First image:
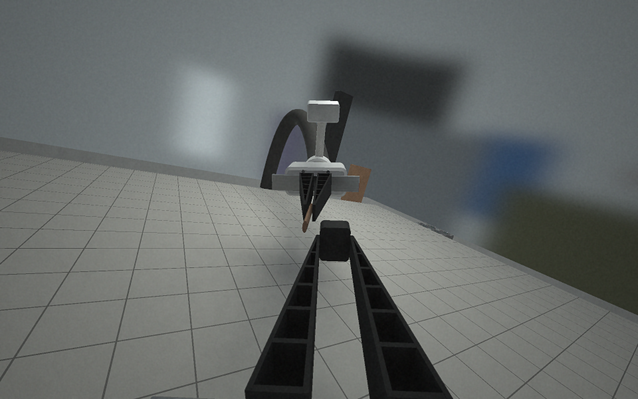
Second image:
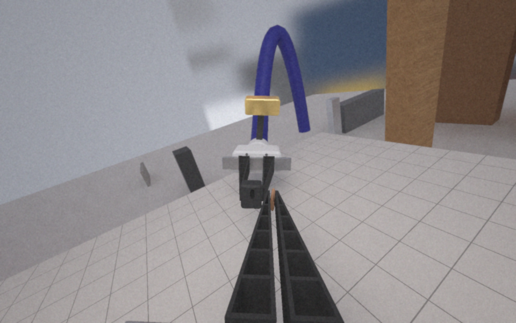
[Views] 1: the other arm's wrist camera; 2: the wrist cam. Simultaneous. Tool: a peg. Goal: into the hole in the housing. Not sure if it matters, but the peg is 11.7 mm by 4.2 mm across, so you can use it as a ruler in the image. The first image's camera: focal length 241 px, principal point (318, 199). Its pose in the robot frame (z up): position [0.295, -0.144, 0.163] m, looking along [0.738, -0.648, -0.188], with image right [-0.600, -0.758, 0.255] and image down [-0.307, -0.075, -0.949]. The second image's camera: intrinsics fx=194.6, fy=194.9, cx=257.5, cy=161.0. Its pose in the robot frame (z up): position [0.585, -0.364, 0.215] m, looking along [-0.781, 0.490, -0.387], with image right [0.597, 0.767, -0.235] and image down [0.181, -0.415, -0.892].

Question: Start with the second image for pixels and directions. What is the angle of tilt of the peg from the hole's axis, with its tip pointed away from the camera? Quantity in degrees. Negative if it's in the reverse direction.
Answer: 7.1
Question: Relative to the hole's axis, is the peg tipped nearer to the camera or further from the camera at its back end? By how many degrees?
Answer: Nearer, 7.1°
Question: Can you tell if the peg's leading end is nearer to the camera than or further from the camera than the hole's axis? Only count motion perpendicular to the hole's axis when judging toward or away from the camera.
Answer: Nearer
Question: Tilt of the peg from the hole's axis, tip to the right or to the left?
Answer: Right
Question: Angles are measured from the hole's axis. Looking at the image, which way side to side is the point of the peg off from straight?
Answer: Right
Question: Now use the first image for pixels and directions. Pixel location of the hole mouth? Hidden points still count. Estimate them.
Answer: (332, 230)
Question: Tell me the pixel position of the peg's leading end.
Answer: (304, 226)
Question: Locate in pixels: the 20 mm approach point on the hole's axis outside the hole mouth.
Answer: (332, 221)
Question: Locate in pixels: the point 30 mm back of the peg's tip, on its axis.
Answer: (310, 210)
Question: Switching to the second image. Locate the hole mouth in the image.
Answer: (252, 194)
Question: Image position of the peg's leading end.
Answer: (273, 193)
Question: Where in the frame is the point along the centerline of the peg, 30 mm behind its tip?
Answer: (272, 203)
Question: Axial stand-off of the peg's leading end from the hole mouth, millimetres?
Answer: 1 mm
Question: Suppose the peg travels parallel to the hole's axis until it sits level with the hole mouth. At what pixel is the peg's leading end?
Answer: (273, 193)
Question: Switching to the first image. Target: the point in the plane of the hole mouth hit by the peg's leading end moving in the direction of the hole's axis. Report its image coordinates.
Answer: (304, 227)
